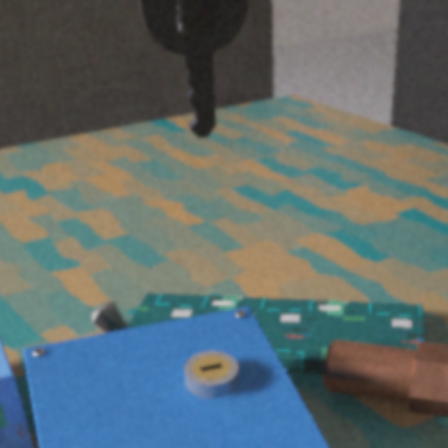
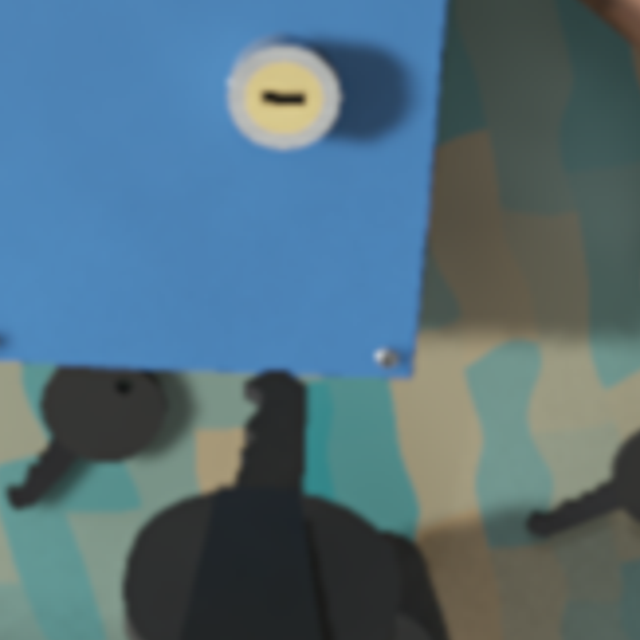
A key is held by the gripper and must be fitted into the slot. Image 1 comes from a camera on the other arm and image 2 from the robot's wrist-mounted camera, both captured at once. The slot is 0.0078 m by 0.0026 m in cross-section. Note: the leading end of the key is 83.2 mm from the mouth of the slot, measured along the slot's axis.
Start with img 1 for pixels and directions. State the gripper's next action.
Tilt the key's rear end 2 degrees away from the camera, pivoting on its tip. Shift the key 1 mm left. Then guide it straight in.
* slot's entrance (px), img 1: (211, 367)
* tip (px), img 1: (202, 136)
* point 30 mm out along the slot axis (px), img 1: (208, 296)
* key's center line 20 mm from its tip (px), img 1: (197, 60)
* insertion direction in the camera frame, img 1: [-0.03, 0.73, 0.68]
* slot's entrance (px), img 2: (283, 98)
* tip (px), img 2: (277, 376)
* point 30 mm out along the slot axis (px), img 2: (280, 175)
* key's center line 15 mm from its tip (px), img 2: (271, 458)
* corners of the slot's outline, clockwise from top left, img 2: (261, 90), (306, 92), (306, 106), (261, 104)
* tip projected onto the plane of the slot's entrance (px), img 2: (286, 100)
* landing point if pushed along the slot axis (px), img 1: (213, 368)
